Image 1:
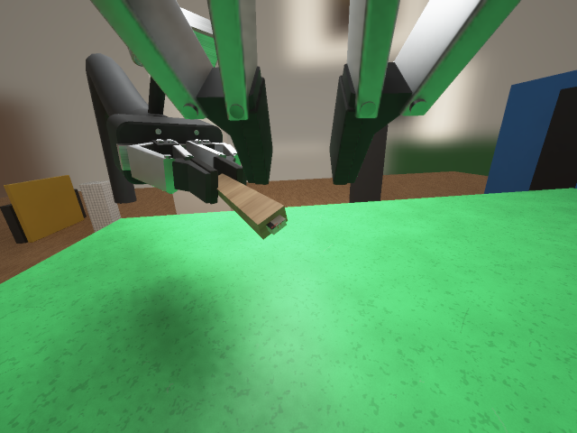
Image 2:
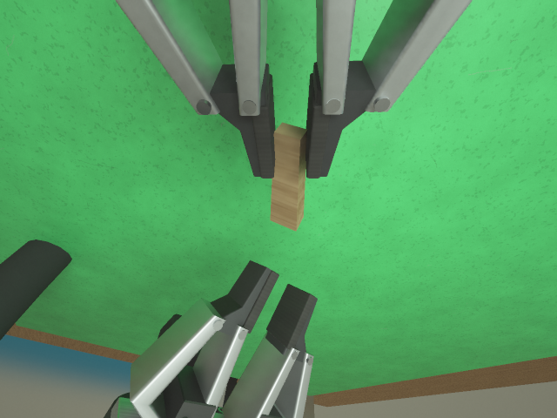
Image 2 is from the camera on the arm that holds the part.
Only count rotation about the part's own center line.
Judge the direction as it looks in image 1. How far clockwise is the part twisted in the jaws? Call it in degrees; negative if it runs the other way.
-24.5
